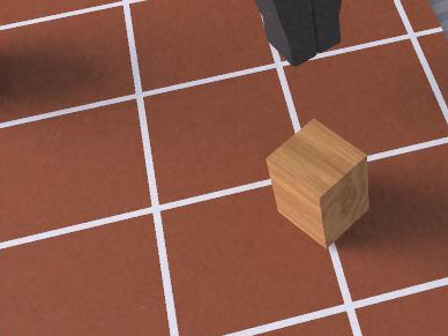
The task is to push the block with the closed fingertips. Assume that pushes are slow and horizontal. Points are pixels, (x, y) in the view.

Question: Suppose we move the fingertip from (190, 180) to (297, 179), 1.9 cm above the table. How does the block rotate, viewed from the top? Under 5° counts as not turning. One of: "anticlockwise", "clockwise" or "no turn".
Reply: no turn

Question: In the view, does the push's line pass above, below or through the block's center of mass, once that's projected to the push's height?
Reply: Through it

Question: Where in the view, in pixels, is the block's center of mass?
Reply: (320, 184)

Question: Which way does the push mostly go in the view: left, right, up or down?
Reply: right
